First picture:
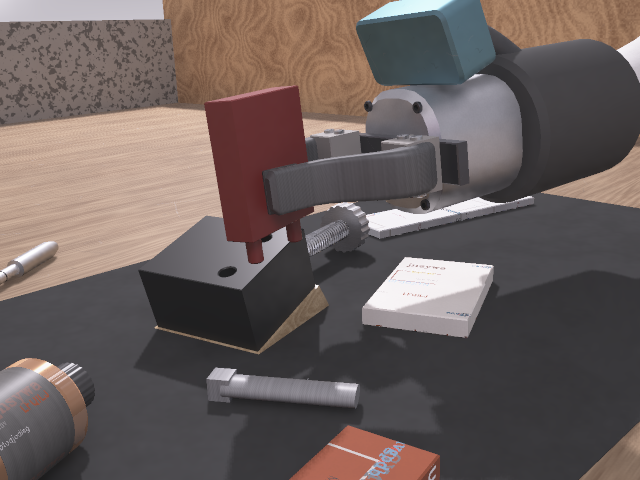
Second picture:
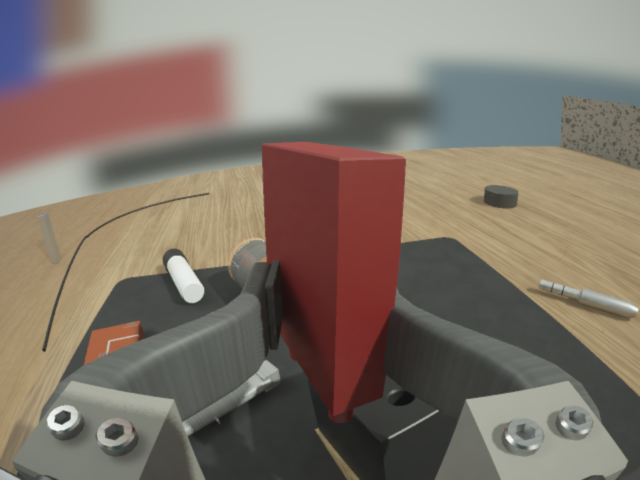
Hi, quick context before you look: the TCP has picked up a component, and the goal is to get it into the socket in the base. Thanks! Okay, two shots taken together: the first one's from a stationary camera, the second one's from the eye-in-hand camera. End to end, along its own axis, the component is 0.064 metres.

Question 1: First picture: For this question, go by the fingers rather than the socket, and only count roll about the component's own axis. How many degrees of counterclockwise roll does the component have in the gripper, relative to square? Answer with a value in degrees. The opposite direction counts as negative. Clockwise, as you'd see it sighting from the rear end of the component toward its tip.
24.6
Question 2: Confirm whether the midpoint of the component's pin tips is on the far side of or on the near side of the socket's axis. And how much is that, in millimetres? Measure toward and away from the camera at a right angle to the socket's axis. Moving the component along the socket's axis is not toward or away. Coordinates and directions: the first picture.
near side, 12 mm
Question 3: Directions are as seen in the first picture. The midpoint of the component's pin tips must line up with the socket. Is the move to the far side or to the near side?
far side
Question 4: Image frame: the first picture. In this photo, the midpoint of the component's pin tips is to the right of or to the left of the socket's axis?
right
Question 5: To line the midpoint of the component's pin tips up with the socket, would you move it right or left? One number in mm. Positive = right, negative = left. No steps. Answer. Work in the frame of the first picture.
-13
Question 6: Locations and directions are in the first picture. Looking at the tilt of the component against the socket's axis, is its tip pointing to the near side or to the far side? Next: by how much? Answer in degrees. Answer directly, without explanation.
near side, 12.9°
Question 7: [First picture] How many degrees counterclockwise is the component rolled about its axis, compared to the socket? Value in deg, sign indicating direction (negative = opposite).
-0.6
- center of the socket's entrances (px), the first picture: [245, 254]
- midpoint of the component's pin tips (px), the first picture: [276, 250]
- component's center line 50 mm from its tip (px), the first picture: [258, 129]
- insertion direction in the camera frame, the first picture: [0.16, 0.85, 0.50]
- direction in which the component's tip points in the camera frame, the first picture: [0.12, 0.95, 0.28]
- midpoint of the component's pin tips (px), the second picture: [318, 383]
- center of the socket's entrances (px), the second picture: [374, 377]
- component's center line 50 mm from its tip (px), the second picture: [317, 210]
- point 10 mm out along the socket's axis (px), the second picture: [370, 349]
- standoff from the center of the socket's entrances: 5 mm
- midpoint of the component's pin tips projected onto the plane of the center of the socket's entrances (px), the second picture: [321, 397]
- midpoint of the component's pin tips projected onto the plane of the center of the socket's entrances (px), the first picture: [278, 261]
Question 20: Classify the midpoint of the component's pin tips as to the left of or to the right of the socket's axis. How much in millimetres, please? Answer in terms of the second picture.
left, 17 mm
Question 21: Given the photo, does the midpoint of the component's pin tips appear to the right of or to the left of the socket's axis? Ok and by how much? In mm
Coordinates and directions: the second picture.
left, 17 mm
